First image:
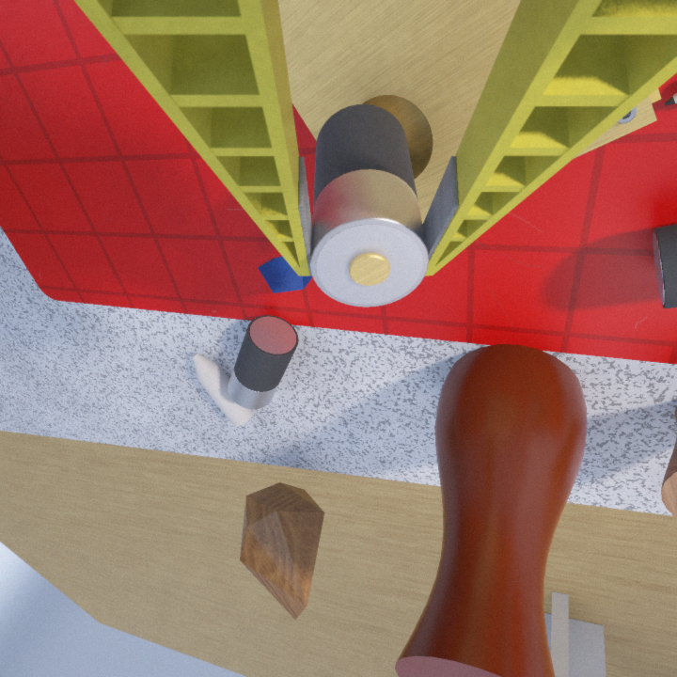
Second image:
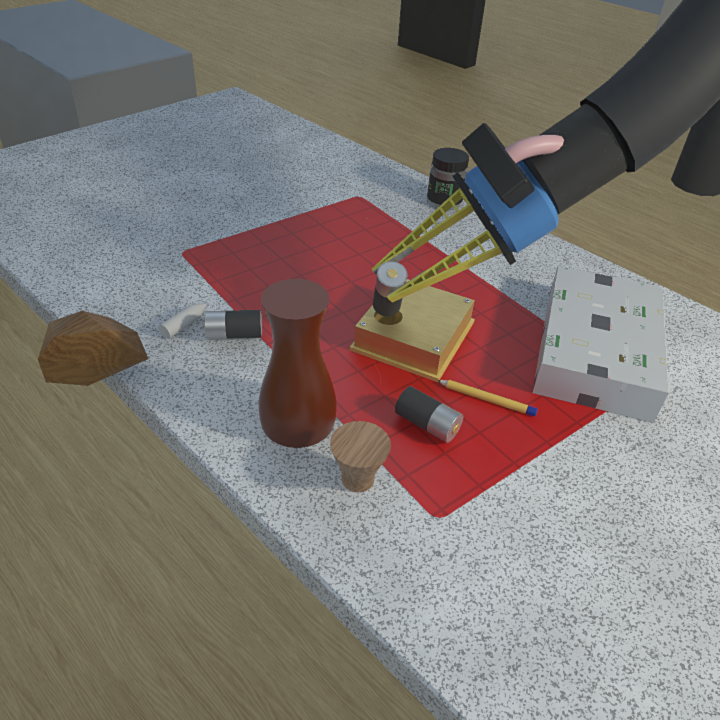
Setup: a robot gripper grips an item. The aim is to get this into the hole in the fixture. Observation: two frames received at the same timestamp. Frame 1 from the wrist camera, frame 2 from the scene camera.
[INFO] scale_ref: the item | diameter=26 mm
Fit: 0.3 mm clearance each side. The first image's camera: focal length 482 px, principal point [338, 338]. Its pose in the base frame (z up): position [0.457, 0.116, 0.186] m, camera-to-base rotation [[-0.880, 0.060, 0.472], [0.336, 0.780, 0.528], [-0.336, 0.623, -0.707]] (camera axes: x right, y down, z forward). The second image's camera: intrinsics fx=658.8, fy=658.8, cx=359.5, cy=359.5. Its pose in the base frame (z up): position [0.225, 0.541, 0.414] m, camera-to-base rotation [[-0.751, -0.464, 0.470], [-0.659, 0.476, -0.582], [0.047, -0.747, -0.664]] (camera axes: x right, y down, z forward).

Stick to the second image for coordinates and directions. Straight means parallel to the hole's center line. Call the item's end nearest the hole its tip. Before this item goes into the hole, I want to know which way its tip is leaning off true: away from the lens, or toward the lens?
Away from the lens
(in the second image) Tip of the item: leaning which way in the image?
Left
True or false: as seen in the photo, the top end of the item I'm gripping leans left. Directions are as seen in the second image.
False
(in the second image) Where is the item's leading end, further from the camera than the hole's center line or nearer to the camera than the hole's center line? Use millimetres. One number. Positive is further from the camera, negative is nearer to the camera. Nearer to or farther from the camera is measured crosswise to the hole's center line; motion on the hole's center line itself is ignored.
5.1
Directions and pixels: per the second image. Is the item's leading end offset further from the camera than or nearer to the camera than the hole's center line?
further
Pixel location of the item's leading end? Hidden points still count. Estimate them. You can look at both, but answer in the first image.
[361, 149]
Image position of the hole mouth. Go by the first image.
[388, 143]
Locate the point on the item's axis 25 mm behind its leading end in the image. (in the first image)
[364, 200]
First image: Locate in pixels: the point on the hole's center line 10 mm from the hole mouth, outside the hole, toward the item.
[379, 155]
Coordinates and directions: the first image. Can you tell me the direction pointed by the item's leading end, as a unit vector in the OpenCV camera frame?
[-0.01, -0.77, 0.64]
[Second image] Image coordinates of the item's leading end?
[386, 304]
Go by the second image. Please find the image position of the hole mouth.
[388, 315]
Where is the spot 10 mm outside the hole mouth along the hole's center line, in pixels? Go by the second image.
[389, 307]
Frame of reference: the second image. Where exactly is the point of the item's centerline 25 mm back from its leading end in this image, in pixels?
[389, 289]
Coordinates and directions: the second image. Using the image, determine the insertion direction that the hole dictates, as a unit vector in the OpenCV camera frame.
[-0.05, 0.75, 0.66]
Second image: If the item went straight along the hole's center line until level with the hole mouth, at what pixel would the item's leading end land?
[385, 312]
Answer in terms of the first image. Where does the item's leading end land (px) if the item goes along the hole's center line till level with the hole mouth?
[370, 138]
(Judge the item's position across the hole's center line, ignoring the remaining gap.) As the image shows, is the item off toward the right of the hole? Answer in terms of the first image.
No
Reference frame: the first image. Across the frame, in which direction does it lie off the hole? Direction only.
left
